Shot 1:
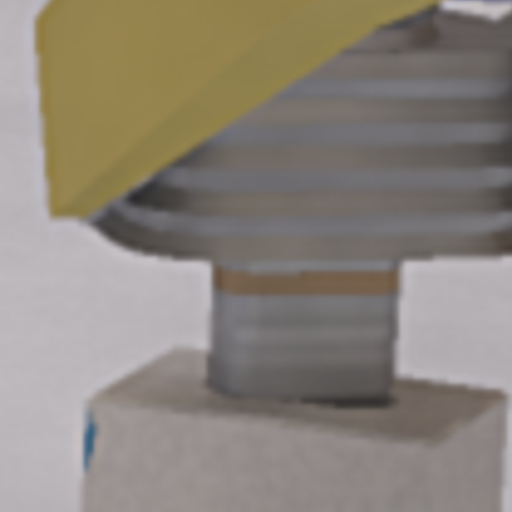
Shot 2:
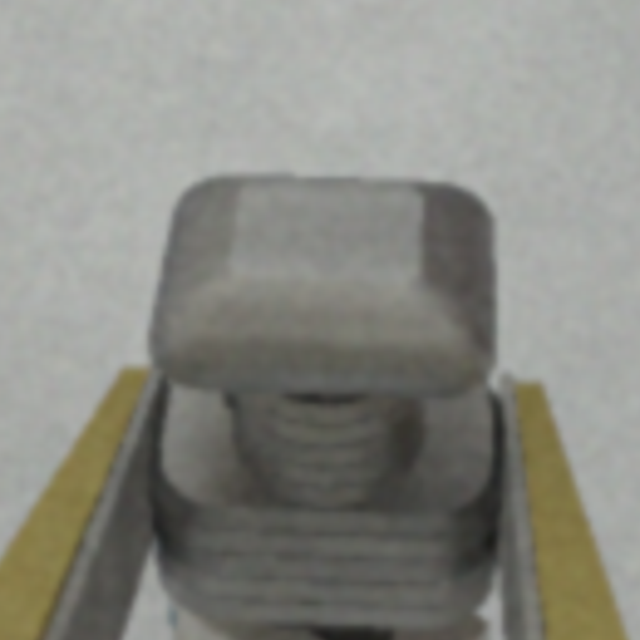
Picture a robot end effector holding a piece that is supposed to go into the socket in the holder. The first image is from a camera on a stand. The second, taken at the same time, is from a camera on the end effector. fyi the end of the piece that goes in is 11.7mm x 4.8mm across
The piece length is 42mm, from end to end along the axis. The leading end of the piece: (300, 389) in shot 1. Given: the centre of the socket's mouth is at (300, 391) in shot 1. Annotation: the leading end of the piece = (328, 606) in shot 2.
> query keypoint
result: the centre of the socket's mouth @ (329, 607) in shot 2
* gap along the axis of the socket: 0 mm
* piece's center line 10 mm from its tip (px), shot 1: (309, 228)
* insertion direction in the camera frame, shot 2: [-0.02, 0.83, 0.55]
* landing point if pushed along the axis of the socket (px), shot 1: (300, 391)
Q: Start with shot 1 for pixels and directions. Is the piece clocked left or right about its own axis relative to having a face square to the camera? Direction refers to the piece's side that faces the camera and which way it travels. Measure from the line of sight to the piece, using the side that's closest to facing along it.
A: right
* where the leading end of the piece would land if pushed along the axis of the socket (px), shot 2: (328, 607)
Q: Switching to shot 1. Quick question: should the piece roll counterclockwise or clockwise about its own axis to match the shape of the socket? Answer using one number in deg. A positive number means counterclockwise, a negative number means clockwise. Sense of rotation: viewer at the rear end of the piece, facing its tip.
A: -37
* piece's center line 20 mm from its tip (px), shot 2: (328, 445)
